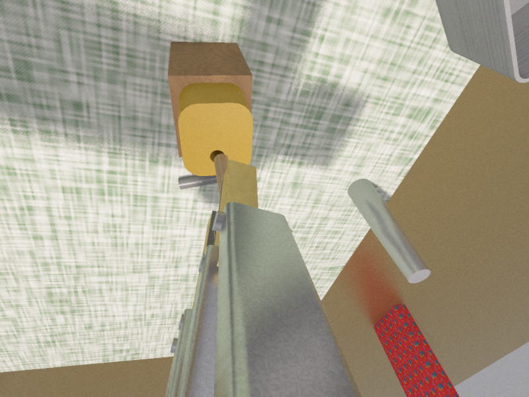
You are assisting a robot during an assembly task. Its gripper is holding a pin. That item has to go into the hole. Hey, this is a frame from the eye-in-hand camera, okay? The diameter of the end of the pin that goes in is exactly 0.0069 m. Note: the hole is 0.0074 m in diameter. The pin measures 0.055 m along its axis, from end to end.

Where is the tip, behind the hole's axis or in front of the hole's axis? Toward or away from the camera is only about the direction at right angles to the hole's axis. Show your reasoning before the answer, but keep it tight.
Tip at (221, 160), hole at (217, 156)
Gap along the axis ≈ 8.8 mm
Pushed straight in, it lands at (219, 150)
Its miss has a component of 6.0 px toward the viewer
Scale that way ≈ 1.71 px/mm
Offset = 6.0 / 1.71 = 3.5 mm
So: In front
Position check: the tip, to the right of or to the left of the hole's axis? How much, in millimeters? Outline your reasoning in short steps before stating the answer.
Tip at (221, 160), hole at (217, 156)
Gap along the axis ≈ 8.8 mm
Pushed straight in, it lands at (219, 150)
Its miss has a component of 3.3 px to the right
Scale that way ≈ 2.02 px/mm
Offset = 3.3 / 2.02 = 1.6 mm
So: Right, 1.6 mm
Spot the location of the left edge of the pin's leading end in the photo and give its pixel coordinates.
(214, 161)
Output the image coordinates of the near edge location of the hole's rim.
(216, 150)
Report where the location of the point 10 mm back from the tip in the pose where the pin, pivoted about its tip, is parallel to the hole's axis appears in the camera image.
(223, 172)
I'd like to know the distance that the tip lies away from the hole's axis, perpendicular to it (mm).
3.8 mm
